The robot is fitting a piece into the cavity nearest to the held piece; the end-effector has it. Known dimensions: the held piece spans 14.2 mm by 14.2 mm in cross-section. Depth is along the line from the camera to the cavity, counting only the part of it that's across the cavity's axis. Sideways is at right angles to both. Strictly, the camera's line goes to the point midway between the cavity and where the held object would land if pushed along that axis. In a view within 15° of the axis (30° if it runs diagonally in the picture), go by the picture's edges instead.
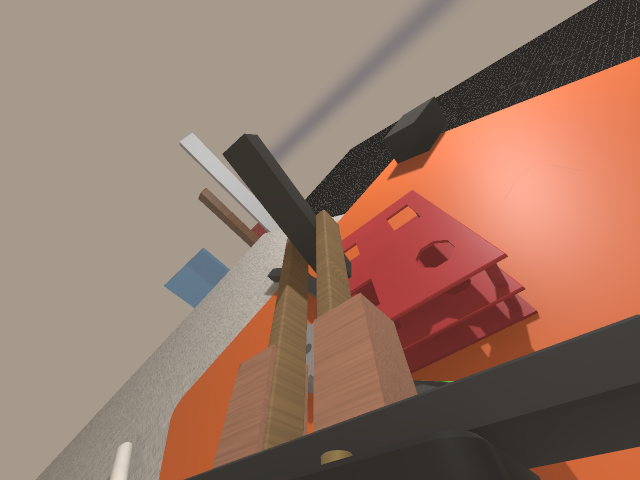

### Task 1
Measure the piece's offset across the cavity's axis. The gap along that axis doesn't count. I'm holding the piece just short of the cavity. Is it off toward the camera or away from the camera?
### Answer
It's off away from the camera.
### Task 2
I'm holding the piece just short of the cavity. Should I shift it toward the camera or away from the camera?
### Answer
I should shift it toward the camera.
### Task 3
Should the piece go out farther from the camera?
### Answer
No
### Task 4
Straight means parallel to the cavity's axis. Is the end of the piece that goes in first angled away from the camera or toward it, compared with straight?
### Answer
toward
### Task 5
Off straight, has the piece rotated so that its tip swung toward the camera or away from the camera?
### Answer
Toward the camera
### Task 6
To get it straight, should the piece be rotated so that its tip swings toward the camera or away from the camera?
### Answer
Away from the camera
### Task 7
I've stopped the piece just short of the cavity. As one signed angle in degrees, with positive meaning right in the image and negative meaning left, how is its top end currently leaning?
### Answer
6°
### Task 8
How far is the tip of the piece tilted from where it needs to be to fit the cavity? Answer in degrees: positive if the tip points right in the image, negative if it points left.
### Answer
-6°
